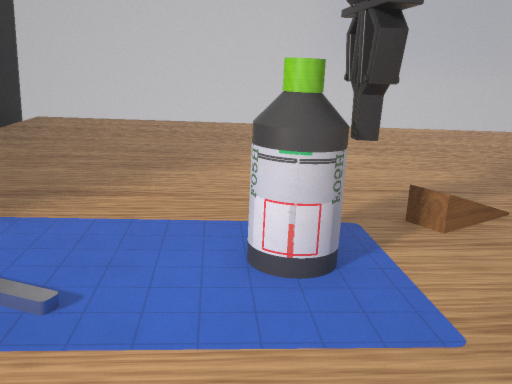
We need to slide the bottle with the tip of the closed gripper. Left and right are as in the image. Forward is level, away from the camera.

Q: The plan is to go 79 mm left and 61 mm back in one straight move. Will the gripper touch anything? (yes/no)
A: yes
